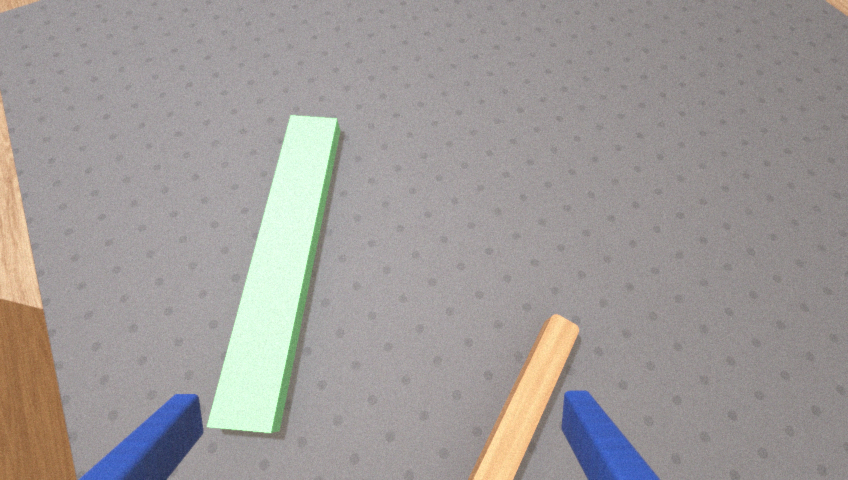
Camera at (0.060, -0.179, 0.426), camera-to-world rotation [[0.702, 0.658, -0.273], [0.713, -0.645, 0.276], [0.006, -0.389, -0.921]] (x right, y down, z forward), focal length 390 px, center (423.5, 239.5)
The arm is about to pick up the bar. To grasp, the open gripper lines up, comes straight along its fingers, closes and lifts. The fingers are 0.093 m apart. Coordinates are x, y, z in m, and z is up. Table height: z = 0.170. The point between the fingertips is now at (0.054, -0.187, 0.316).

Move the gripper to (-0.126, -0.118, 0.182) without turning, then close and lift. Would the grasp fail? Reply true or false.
false
